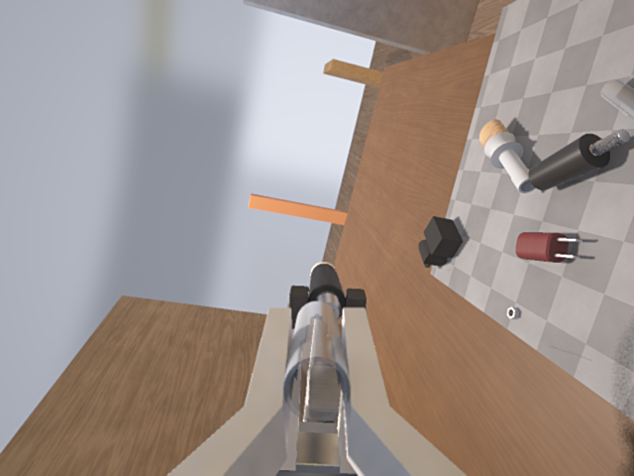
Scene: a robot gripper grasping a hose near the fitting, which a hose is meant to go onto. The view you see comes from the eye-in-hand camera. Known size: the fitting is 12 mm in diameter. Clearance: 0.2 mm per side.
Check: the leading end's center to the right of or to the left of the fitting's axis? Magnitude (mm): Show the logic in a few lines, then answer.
Leading end at (317, 321), fitting at (328, 313)
Gap along the axis ≈ 26.5 mm
Pushed straight on, it lands at (317, 304)
Its miss has a component of 11.3 px to the left
Scale that way ≈ 2.33 px/mm
Offset = 11.3 / 2.33 = 4.8 mm
Final answer: Left, 4.8 mm
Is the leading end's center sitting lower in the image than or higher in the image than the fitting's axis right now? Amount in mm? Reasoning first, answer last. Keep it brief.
Leading end at (317, 321), fitting at (328, 313)
Gap along the axis ≈ 26.5 mm
Pushed straight on, it lands at (317, 304)
Its miss has a component of 9.1 px toward the top of the picture
Scale that way ≈ 2.3 px/mm
Offset = 9.1 / 2.3 = 4.0 mm
Final answer: Higher, 4.0 mm
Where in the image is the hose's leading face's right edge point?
(337, 321)
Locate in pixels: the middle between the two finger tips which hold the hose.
(316, 335)
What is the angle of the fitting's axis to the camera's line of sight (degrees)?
14°
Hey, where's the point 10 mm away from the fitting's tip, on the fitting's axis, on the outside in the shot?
(329, 319)
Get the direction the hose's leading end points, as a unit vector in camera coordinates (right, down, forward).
[0.00, -0.05, 1.00]
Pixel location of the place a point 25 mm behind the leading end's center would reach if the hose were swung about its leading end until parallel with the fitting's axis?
(317, 344)
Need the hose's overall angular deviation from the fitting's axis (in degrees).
0°
